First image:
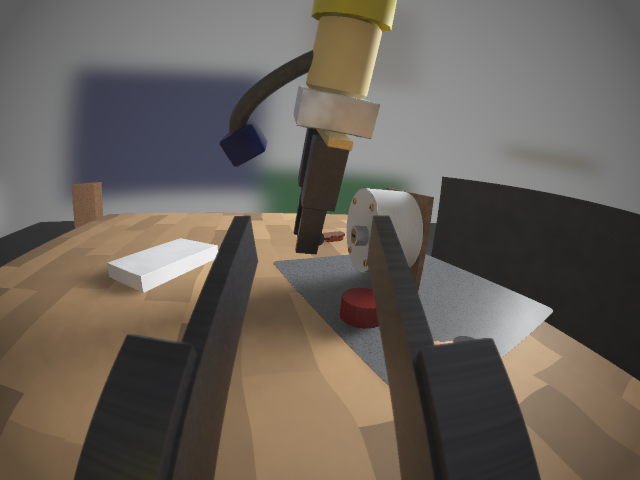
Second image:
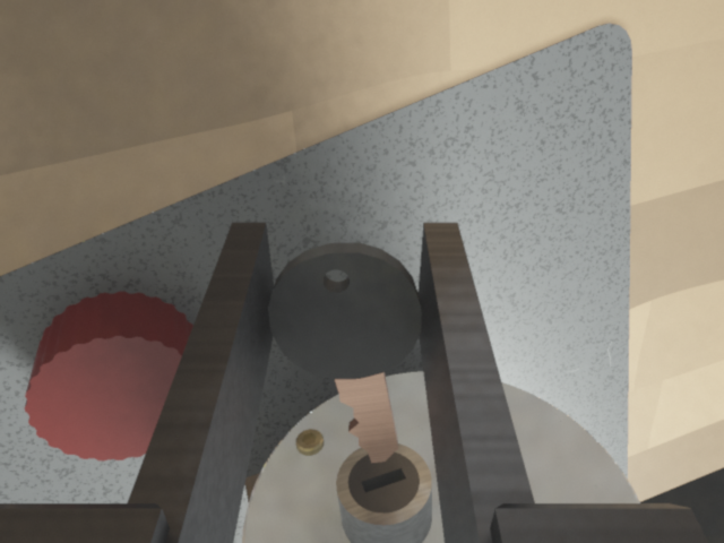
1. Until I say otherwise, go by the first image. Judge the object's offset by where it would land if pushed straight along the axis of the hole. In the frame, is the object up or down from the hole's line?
It's up from the line in the frame.
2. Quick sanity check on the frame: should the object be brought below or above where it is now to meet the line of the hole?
Below
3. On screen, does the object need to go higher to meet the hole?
No
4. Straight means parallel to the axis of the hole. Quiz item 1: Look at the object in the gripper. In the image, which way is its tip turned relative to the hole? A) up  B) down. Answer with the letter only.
A
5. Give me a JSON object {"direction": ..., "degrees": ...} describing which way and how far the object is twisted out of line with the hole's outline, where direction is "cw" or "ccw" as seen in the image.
{"direction": "cw", "degrees": 18.5}
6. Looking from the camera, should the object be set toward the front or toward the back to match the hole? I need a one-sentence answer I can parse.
It should be set toward the back.
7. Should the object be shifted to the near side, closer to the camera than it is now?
No
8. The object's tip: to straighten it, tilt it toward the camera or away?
Toward, by 2.6°.
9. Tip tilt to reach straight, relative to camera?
2.6° toward the camera.
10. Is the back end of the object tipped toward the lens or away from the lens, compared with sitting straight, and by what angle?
Toward the lens, 2.6°
